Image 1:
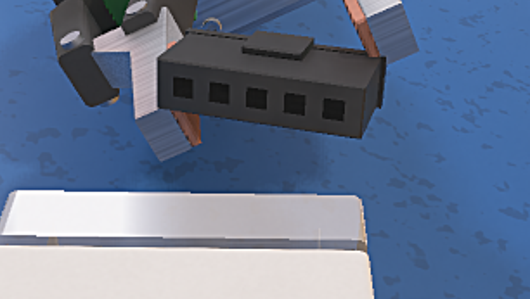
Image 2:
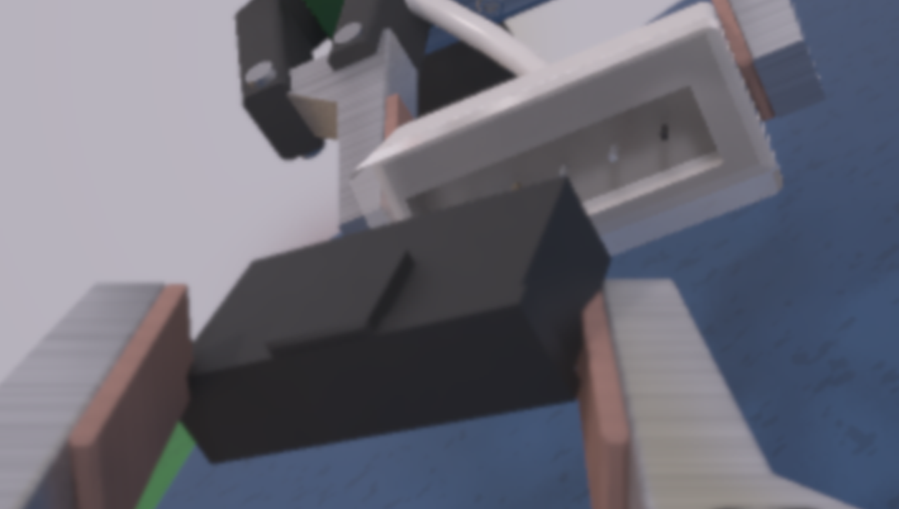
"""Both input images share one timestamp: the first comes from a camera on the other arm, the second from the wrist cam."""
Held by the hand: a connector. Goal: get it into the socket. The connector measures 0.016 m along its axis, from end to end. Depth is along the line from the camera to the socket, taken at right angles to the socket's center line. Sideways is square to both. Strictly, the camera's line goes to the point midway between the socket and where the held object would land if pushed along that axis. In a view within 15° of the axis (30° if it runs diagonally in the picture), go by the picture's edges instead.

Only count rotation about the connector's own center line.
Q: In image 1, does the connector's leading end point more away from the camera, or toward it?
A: toward

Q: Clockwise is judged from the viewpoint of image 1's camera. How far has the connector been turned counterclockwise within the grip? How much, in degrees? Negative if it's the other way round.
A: -28

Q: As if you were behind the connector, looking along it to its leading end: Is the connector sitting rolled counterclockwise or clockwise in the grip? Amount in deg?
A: counterclockwise, 28°

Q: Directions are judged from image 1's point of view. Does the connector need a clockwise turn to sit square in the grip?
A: no

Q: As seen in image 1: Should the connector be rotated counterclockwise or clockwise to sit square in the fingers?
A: counterclockwise
